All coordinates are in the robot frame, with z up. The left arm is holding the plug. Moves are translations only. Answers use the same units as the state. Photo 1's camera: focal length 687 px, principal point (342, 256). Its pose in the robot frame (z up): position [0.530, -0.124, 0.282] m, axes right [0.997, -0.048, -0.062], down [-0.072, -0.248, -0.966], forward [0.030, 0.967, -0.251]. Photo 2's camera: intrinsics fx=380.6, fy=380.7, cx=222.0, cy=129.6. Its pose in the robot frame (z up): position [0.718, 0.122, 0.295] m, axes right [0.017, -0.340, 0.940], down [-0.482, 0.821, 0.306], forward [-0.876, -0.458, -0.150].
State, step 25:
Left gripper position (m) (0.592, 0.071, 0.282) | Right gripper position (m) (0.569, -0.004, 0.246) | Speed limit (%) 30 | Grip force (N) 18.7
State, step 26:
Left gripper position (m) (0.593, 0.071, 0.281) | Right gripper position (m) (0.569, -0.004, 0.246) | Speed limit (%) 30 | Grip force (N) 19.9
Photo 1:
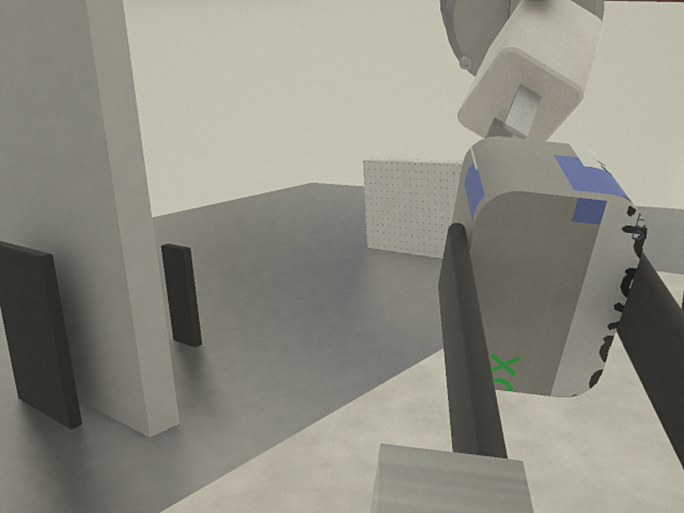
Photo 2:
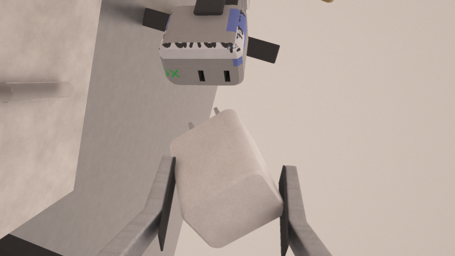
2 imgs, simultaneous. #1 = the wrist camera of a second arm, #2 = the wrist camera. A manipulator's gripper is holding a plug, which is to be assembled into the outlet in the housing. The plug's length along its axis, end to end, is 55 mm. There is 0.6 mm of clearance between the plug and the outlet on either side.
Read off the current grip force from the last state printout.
19.9 N
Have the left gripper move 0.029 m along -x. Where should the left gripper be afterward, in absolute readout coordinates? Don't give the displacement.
(0.564, 0.071, 0.281)
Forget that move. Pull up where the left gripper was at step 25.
(0.592, 0.071, 0.282)
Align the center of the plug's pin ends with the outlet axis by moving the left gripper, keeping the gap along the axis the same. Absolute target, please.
(0.589, 0.072, 0.281)
